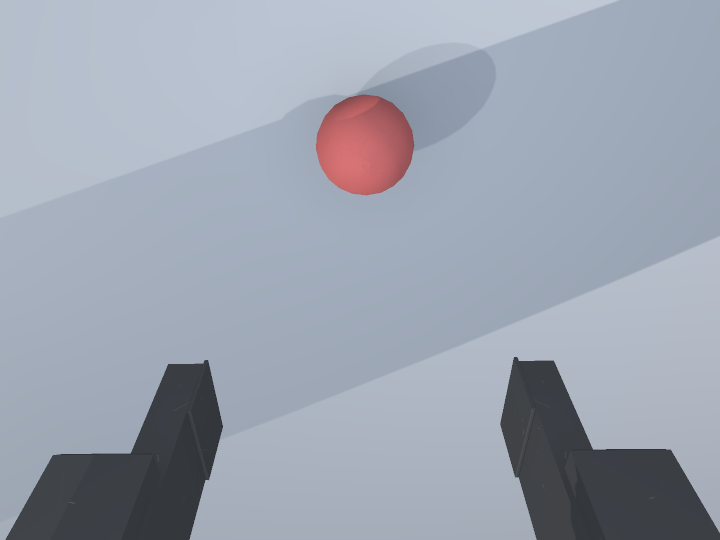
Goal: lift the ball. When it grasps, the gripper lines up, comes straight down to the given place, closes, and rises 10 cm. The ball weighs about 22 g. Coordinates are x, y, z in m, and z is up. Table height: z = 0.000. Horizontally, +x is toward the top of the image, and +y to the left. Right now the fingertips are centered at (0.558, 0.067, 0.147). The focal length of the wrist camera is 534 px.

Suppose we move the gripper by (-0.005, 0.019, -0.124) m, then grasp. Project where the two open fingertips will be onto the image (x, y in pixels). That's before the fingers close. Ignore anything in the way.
(236, 193) and (396, 192)

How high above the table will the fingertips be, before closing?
0.023 m

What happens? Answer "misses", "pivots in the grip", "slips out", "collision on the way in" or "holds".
collision on the way in
